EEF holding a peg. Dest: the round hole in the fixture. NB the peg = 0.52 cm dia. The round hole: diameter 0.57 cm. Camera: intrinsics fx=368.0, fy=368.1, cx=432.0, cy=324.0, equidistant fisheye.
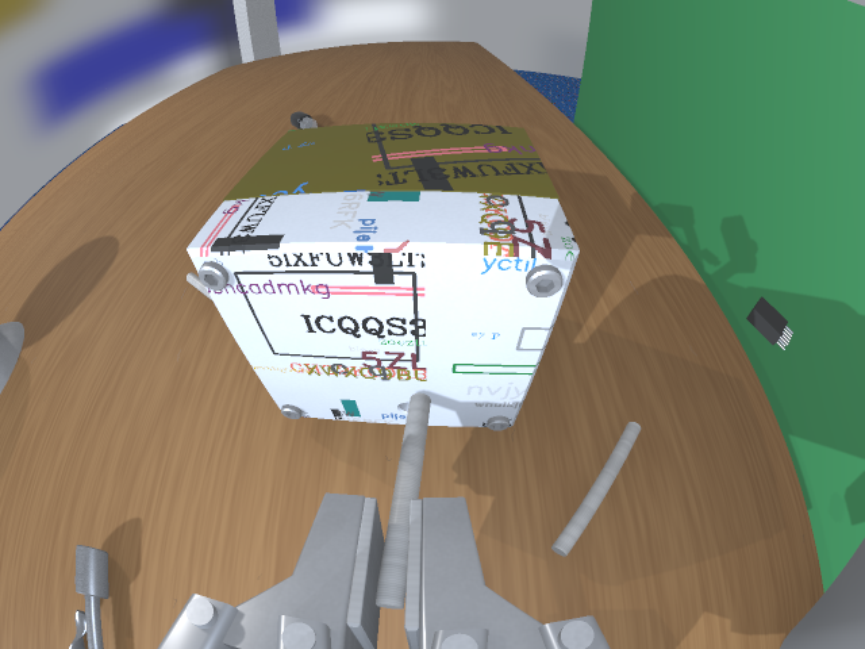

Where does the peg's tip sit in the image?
[420, 399]
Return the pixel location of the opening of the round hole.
[409, 408]
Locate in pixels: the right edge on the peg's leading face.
[430, 401]
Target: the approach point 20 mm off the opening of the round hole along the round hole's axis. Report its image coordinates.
[403, 479]
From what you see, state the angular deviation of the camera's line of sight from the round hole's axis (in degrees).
62.4
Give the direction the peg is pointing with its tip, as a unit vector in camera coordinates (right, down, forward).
[0.09, -0.61, 0.79]
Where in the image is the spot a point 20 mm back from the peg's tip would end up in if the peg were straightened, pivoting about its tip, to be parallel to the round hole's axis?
[415, 477]
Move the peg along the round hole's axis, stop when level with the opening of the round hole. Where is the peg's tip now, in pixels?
[421, 393]
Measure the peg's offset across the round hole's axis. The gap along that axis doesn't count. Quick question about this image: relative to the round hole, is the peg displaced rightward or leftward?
It's displaced rightward.
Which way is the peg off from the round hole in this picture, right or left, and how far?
Right, 2.7 mm
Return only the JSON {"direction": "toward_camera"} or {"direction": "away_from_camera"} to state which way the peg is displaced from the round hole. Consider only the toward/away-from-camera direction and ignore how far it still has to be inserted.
{"direction": "toward_camera"}
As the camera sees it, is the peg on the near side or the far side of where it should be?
the near side
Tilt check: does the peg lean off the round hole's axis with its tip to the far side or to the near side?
far side
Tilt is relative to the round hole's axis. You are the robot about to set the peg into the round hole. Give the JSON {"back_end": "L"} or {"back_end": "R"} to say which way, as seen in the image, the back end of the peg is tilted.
{"back_end": "L"}
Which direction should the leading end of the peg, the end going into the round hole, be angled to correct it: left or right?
left
